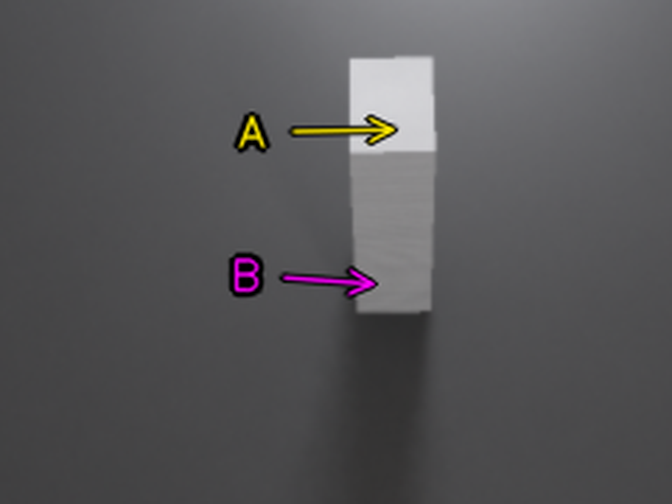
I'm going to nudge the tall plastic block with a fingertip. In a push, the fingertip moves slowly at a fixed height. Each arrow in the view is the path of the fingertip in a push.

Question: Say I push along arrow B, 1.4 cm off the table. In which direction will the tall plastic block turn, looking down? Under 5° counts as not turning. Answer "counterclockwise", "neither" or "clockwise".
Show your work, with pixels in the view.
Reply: The push goes from (284, 277) to (372, 284).
In the view, it goes mostly right.
The center of mass is at (392, 192). Projected to the push's height, it's at (392, 246).
The push's line passes below the center of mass.
Pushing right, below the center of mass, turns it counterclockwise.
Answer: counterclockwise
